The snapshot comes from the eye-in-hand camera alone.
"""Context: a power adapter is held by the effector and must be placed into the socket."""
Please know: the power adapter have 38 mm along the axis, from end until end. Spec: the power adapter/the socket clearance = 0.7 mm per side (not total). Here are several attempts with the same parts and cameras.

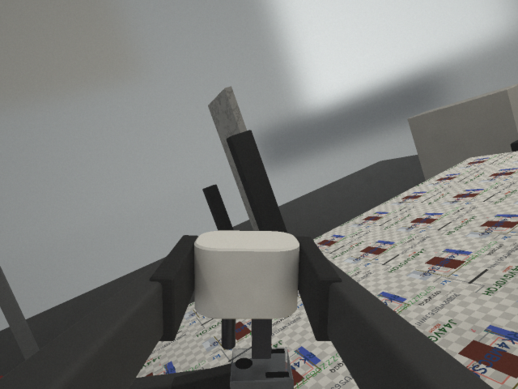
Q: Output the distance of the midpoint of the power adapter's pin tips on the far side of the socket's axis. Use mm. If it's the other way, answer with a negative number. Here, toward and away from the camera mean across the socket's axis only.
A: 0.2
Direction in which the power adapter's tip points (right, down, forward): [-0.02, 0.99, 0.13]

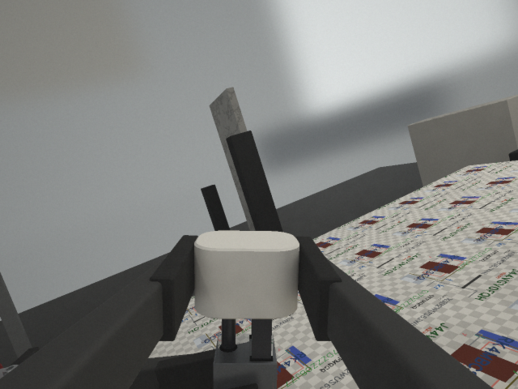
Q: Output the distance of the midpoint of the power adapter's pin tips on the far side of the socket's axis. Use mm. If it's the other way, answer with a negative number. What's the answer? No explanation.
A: 0.0
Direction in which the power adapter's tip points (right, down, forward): [-0.02, 0.99, 0.13]
